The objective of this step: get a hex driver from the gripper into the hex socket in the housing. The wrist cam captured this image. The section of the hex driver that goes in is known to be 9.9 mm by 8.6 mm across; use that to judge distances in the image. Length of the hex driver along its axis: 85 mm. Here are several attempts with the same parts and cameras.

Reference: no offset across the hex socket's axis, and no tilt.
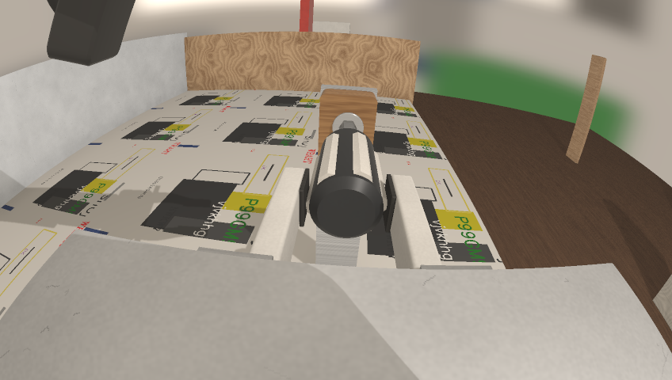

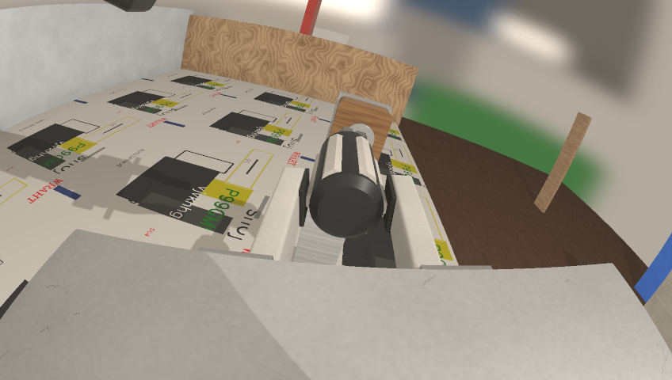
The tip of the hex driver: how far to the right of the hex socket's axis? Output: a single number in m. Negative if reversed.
-0.0073

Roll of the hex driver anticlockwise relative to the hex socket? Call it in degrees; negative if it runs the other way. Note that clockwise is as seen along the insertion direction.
3.1

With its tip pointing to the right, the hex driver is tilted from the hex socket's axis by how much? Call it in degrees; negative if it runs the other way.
0.0

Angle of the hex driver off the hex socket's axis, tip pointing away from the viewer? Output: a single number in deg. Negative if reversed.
0.0

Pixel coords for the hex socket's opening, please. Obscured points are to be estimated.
[359, 138]

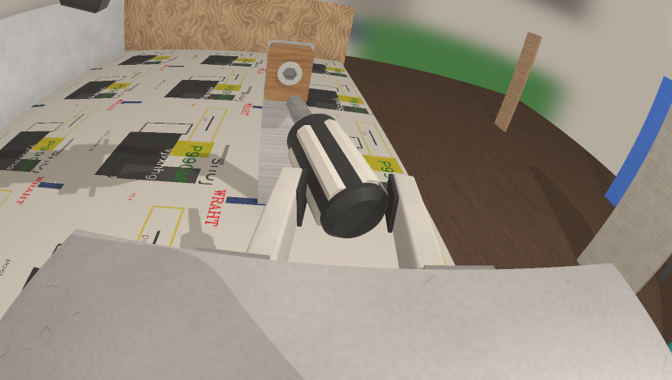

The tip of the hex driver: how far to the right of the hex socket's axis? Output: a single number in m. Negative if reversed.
0.0011

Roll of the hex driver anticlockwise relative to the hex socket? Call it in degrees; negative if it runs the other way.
6.9

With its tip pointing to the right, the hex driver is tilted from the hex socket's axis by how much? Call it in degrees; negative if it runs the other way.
-11.9

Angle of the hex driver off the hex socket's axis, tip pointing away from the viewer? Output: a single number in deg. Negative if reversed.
-8.3

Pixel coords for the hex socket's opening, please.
[289, 73]
